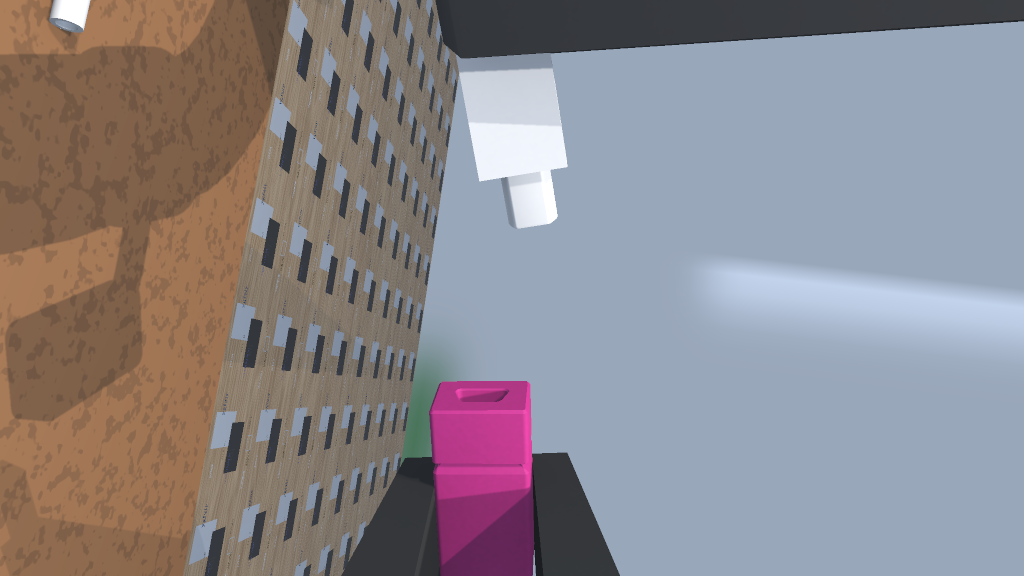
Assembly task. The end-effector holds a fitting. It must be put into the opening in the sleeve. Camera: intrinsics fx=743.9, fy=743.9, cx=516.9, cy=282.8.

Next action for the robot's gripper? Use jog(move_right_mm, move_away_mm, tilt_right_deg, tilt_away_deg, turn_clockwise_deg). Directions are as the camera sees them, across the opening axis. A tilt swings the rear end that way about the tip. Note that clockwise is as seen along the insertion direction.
jog(-8.1, 1.7, 8, -1, 0)

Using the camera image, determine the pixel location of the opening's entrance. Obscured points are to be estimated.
(481, 395)

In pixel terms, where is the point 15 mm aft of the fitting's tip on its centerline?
(514, 111)

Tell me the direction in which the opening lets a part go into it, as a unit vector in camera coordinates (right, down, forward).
[0.03, 0.96, 0.29]

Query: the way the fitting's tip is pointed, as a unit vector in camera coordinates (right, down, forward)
[0.17, 0.95, 0.28]

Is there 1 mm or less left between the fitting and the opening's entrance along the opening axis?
no

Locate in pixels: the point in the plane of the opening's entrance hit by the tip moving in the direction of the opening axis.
(537, 398)

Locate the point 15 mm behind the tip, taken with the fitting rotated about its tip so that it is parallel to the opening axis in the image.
(530, 109)
